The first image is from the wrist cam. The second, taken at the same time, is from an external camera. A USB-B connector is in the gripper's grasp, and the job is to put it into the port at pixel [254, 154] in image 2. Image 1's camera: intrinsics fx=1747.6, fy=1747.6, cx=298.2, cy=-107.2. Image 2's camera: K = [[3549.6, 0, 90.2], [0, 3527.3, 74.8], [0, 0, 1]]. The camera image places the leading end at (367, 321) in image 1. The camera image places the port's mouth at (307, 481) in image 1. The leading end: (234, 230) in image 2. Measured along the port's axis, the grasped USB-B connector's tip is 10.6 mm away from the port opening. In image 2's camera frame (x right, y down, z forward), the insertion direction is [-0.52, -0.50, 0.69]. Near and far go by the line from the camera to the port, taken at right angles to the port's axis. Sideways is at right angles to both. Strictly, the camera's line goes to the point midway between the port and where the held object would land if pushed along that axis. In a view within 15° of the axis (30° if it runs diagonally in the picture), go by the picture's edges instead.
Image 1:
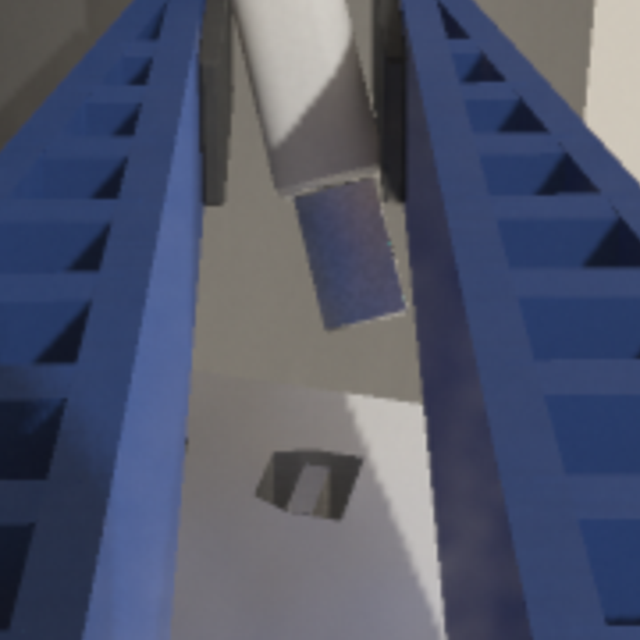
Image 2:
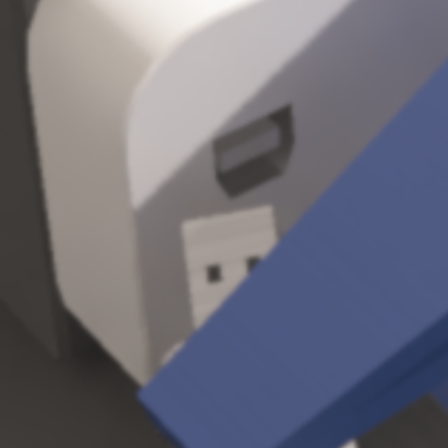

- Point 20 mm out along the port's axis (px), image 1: (306, 275)
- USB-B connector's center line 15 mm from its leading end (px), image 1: (326, 153)
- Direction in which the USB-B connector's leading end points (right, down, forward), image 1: [0.24, 0.95, -0.21]
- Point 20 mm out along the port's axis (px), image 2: (380, 272)
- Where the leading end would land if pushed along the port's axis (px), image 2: (169, 167)
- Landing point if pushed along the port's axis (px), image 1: (366, 424)
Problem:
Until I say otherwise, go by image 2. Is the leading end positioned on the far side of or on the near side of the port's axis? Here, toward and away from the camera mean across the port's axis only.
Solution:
Near side
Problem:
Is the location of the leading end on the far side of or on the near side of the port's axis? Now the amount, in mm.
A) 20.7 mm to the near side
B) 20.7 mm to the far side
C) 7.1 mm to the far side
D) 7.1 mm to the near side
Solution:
D
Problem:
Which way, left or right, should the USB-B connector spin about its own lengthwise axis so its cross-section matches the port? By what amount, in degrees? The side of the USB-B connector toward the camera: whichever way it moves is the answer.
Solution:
Right, 15 degrees
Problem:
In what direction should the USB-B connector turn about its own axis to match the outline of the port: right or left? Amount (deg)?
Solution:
Right, 15 degrees
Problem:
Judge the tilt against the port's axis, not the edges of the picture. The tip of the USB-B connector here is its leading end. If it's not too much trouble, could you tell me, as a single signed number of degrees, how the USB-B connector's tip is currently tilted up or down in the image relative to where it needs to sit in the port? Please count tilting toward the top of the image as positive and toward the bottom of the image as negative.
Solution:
+33°
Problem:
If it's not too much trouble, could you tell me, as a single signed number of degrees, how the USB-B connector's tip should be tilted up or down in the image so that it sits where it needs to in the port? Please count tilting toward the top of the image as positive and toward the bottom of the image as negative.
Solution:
-33°
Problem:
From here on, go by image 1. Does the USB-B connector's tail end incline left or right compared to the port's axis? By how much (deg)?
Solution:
Left, 14 degrees
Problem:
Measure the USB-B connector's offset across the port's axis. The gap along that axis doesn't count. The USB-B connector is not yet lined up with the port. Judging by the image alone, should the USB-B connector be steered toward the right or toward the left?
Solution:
Toward the left
